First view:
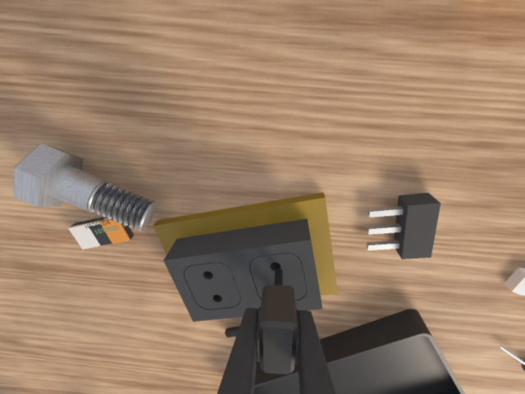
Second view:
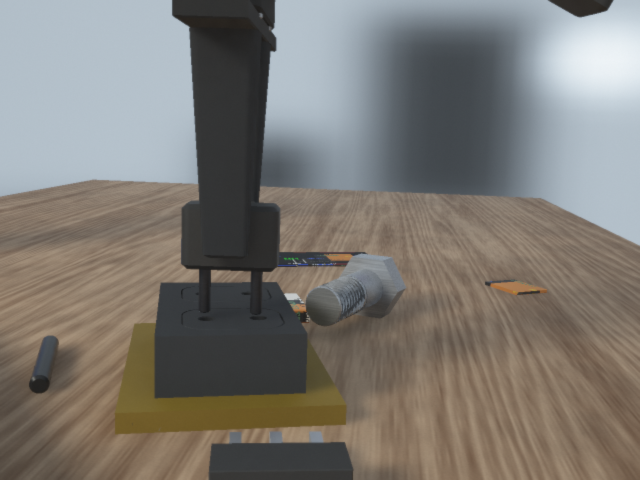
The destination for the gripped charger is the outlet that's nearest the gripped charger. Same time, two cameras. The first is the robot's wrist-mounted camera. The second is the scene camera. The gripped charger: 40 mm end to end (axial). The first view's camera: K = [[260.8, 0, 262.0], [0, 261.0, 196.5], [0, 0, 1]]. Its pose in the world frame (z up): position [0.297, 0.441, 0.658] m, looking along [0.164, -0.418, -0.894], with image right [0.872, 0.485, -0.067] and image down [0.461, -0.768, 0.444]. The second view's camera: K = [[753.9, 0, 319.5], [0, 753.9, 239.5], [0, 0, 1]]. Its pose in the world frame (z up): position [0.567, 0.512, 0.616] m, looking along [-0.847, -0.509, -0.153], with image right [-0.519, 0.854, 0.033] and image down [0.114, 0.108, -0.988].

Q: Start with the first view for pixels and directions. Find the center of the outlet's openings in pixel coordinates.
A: (278, 279)
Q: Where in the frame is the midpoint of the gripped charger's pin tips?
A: (278, 283)
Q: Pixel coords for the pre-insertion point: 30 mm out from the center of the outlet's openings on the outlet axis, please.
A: (277, 325)
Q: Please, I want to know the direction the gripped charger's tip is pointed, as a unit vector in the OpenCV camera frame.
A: [0.07, -0.44, 0.89]
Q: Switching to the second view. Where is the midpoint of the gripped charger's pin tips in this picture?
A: (230, 312)
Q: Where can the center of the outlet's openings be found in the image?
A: (232, 318)
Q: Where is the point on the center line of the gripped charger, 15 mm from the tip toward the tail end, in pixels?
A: (230, 272)
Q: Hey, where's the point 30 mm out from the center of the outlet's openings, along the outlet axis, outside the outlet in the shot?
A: (233, 238)
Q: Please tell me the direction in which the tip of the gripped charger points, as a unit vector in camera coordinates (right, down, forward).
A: [-0.03, 0.99, 0.15]
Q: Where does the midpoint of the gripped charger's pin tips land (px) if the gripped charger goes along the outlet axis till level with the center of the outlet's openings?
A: (230, 318)
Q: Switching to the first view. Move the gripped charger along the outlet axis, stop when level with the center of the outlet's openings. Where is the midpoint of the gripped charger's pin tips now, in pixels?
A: (278, 280)
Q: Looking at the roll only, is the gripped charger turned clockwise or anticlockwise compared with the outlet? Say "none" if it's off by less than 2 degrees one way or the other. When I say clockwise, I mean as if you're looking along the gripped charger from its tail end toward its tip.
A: clockwise
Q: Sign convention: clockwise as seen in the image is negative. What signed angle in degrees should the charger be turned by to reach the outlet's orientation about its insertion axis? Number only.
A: 11.8
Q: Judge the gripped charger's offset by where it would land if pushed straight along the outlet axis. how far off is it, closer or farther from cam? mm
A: farther, 1 mm
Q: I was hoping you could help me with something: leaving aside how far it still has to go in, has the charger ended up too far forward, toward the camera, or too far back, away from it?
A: back
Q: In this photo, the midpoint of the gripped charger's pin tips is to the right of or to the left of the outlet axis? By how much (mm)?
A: 0 mm
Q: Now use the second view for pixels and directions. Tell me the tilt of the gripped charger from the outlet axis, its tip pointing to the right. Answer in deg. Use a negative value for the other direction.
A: 0.0
